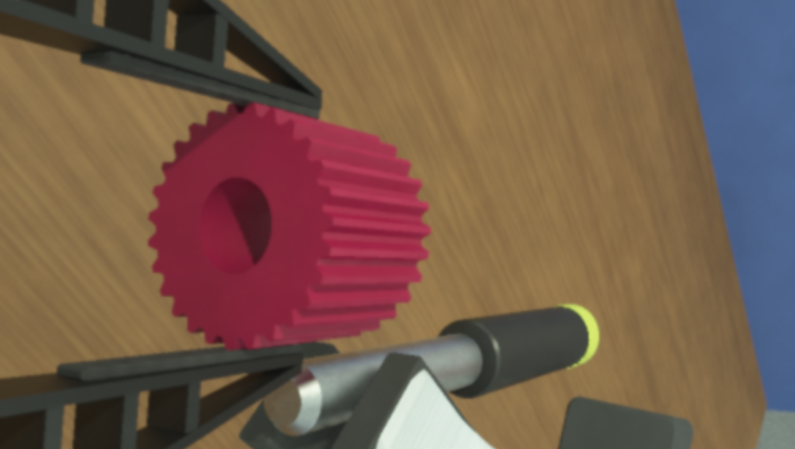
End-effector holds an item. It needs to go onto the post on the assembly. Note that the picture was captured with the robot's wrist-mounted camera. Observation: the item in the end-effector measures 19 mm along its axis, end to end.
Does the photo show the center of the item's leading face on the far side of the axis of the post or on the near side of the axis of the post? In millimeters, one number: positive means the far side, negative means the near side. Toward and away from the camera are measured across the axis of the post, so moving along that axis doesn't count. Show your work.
Leading end at [344, 233], post at [282, 400]
Gap along the axis ≈ 2.1 mm
Pushed straight on, it lands at [354, 234]
Its miss has a component of 84.8 px to the near side
Scale that way ≈ 5.12 px/mm
Offset = 84.8 / 5.12 = 16.6 mm
=> -16.6
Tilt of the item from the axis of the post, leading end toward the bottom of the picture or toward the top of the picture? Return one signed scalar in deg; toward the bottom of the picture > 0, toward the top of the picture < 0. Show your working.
Leading end at [344, 233]
10 mm back along its center line: [291, 229]
If it were straight, that would be at [291, 230]
The difference has a component of 1.1 px toward the top of the picture
At about 7.39 px/mm, that's 1.1 / 7.39 = 0.1 mm
Its tail end leans asin(0.1 / 10) = 1° that way, so its leading end points toward the bottom of the picture
=> 1
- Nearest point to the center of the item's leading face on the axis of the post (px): [271, 403]
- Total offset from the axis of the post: 29.5 mm
